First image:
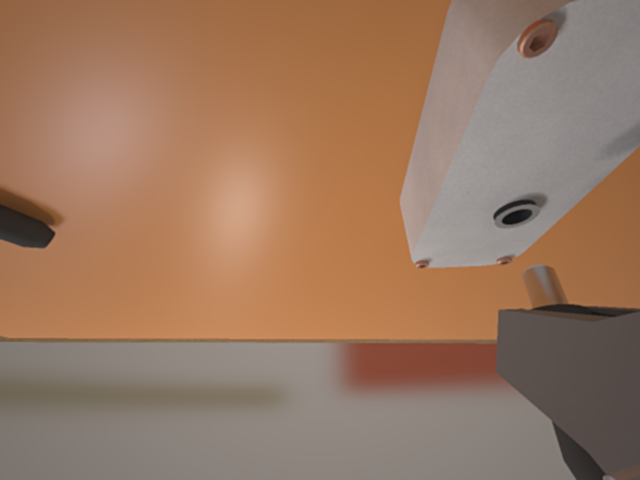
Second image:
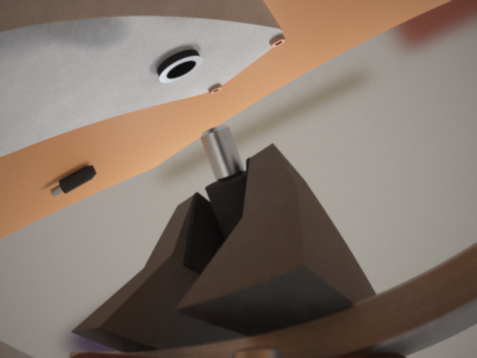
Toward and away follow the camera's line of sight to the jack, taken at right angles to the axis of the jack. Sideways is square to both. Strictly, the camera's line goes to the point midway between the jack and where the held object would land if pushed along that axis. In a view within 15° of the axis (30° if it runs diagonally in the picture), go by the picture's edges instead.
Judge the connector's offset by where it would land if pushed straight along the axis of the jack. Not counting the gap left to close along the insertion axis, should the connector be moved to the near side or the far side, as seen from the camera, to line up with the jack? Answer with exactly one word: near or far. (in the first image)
near

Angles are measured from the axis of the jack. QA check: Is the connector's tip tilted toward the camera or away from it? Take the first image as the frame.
The tip is tilted 6.5° away from the camera.

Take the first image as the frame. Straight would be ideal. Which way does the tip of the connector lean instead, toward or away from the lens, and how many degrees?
Away from the lens, 6.5°

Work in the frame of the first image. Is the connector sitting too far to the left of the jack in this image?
Yes

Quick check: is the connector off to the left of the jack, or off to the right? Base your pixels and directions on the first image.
It's off to the left.

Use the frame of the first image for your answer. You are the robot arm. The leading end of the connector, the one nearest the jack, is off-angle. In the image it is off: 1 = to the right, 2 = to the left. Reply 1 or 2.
1

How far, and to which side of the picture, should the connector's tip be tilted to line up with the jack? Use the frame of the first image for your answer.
3.4° to the left

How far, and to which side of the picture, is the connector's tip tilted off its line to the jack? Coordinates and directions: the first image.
3.4° to the right
